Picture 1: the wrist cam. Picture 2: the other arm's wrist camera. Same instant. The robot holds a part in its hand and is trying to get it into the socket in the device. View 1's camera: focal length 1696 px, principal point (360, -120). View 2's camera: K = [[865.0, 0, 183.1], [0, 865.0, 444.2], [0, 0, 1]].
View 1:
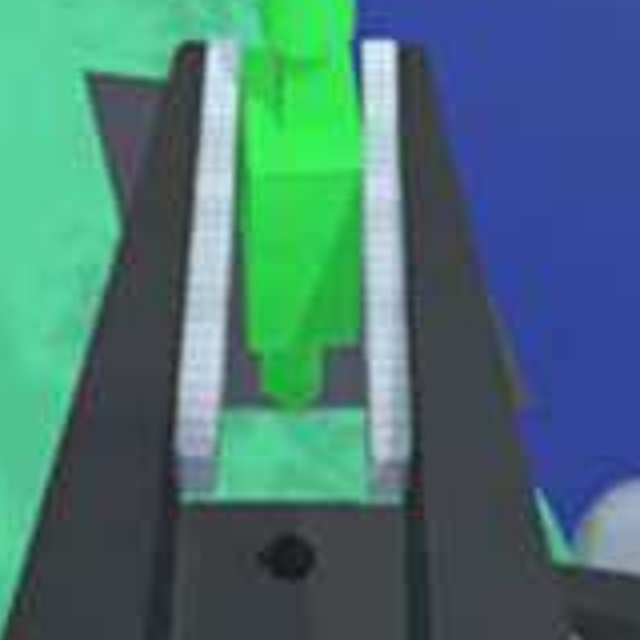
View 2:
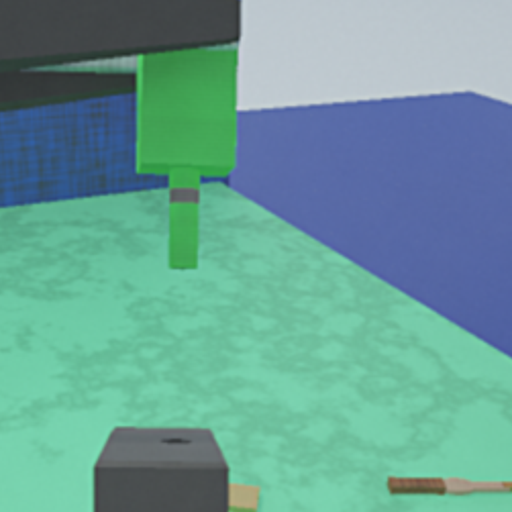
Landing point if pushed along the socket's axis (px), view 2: (180, 441)
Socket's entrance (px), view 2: (176, 441)
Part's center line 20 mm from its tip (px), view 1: (298, 220)
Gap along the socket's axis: 24.1 mm
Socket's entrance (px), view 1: (290, 557)
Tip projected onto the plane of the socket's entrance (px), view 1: (291, 552)
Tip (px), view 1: (294, 386)
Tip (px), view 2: (183, 268)
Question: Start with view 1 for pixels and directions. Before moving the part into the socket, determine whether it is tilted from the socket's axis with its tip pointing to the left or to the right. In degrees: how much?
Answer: 0°
